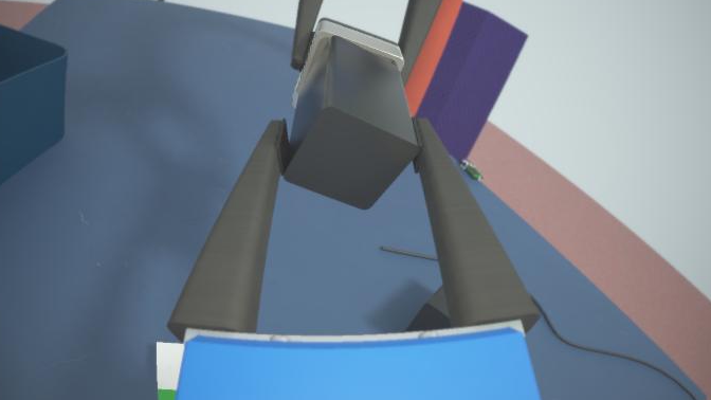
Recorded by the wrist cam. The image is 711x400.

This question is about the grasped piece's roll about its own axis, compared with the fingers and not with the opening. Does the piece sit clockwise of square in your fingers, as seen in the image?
Yes

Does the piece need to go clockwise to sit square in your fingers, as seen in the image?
No

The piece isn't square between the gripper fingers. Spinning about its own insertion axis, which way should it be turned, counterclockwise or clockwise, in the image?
counterclockwise

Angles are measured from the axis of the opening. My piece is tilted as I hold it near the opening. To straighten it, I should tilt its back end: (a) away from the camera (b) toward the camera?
b

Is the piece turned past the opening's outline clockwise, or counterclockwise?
clockwise

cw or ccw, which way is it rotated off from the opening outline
cw

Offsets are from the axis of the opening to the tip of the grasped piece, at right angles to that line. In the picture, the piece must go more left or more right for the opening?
More left

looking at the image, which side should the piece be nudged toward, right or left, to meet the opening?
left

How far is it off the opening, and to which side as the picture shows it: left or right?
1 mm to the right

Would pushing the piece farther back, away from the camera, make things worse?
No

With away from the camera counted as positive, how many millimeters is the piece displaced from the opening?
-3 mm

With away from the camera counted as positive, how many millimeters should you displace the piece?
3 mm
